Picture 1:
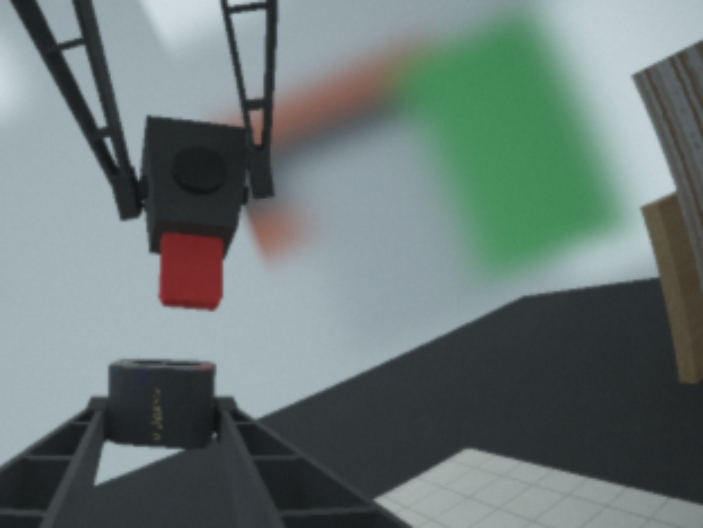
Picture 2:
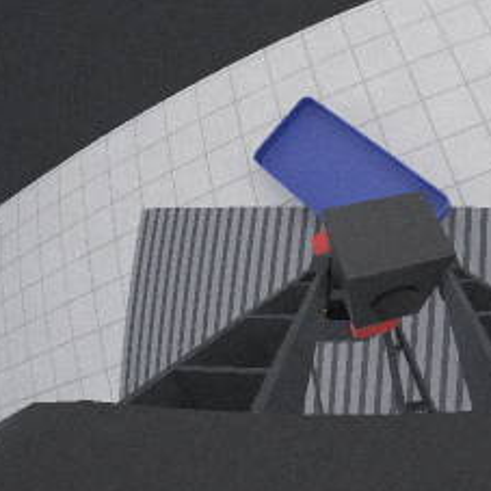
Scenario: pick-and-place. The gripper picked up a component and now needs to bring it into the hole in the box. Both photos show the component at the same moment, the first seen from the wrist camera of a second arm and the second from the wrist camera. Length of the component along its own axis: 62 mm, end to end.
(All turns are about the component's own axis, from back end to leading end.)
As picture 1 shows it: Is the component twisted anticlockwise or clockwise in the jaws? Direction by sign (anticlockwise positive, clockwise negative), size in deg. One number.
-19
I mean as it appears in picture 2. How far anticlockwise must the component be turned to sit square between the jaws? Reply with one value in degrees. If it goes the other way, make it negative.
-19
